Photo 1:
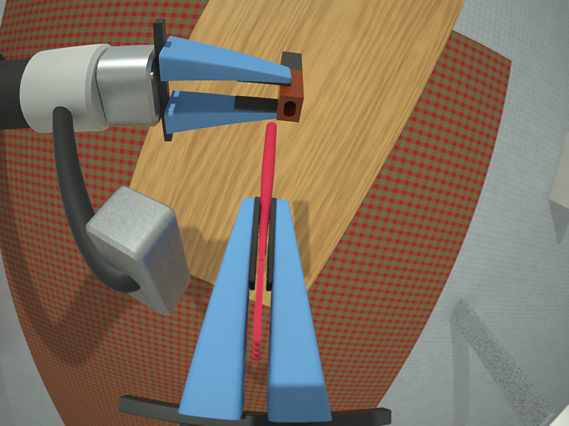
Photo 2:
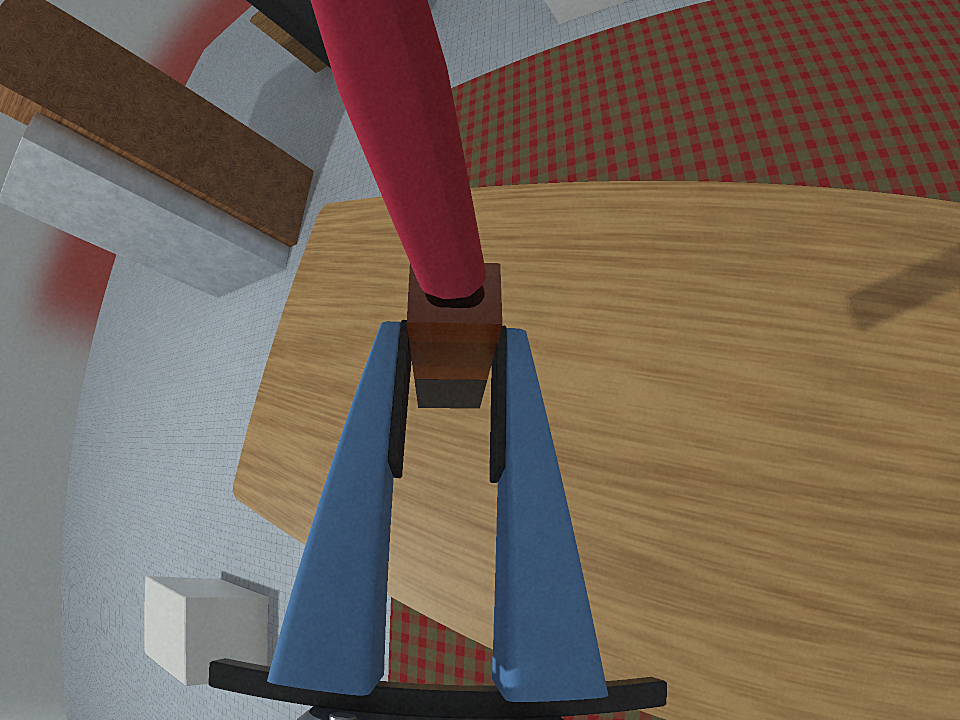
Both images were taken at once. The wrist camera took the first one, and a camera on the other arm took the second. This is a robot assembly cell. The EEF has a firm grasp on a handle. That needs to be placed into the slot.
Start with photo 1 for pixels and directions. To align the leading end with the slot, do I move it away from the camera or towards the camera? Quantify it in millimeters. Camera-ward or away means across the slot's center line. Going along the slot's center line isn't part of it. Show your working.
Photo 1: leading end at [271, 126], slot at [289, 109]
Photo 2: leading end at [455, 288], slot at [454, 291]
Let g be the gap along the axis, d the offset away from photo 1's camera, and s the offset to the right in photo 1
s ≈ -10.6 mm
In photo 1 it looks 10.6 mm out along the axis: 0.59 g + 0.81 d + 0.04 s = 10.6
In photo 2 it looks 0.1 mm across the axis (right is positive): 0.99 d - 0.14 s = 0.1
Solving: g = 20.6 mm, d = -1.4 mm
Final answer: Away, 1.4 mm
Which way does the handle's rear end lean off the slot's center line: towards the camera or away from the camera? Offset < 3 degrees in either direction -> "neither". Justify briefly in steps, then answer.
Leading end at [271, 126]
50 mm back along its center line: [267, 180]
If it were straight, that would be at [266, 193]
The difference has a component of 11.8 px towards the camera
At about 1.35 px/mm, that's 11.8 / 1.35 = 8.7 mm
Its rear end leans asin(8.7 / 50) = 10° that way, so its leading end points away from the camera
Final answer: Towards
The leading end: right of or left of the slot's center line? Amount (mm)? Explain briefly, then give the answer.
Leading end at [271, 126], slot at [289, 109]
Gap along the axis ≈ 20.5 mm
Pushed straight in, it lands at [273, 106]
Its miss has a component of 16.7 px left
Scale that way ≈ 1.57 px/mm
Offset = 16.7 / 1.57 = 10.6 mm
Final answer: Left, 10.6 mm
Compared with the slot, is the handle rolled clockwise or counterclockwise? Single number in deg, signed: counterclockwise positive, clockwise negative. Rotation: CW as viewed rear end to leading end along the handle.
2
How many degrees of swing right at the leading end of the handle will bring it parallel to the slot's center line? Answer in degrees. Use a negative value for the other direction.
0
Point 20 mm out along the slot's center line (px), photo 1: [289, 128]
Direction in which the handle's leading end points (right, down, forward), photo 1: [0.01, -0.71, 0.70]
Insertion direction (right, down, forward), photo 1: [0.02, -0.82, 0.57]
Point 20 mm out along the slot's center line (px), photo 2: [458, 239]
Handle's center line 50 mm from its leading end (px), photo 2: [381, 42]
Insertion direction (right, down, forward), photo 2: [-0.07, 0.36, 0.93]
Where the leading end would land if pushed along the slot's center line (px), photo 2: [452, 336]
